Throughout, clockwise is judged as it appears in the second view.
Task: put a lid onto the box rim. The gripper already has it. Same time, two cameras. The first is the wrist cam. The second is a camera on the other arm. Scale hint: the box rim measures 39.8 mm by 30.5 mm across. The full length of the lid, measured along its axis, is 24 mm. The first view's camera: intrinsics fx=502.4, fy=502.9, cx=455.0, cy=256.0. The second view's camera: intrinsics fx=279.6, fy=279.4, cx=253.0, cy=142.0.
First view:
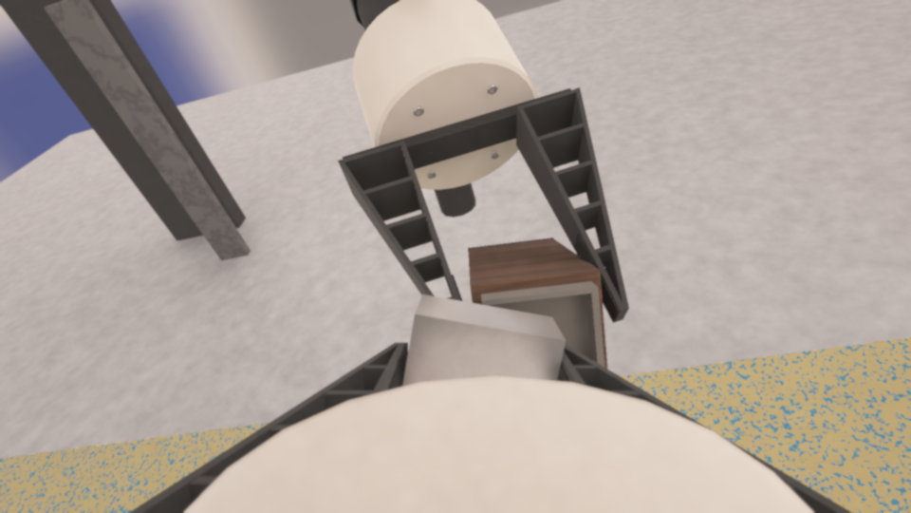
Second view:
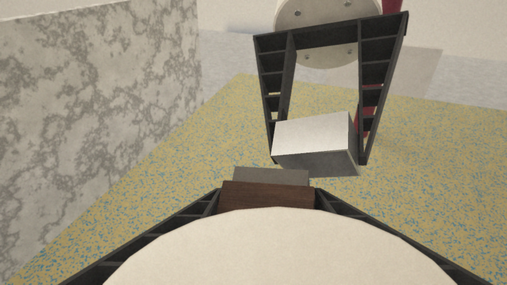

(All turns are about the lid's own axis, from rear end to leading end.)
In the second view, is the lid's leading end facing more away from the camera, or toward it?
toward
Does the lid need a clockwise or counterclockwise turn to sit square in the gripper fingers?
clockwise
